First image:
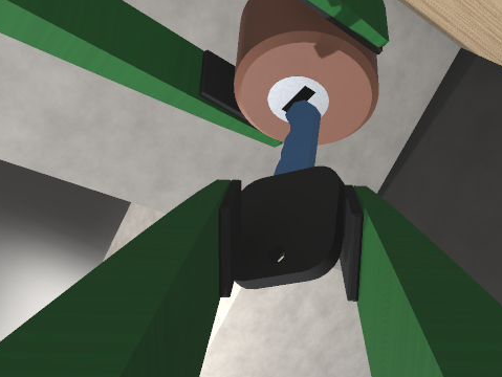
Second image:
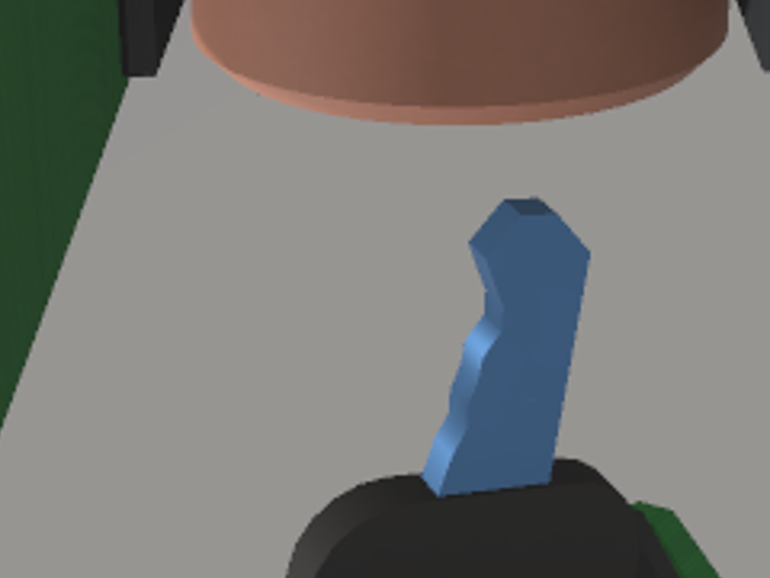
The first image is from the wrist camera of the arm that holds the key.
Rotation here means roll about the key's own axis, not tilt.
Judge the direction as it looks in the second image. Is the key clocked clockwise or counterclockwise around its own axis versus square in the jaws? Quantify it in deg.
Clockwise, 29°
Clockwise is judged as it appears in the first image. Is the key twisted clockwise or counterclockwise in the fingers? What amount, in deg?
Counterclockwise, 29°
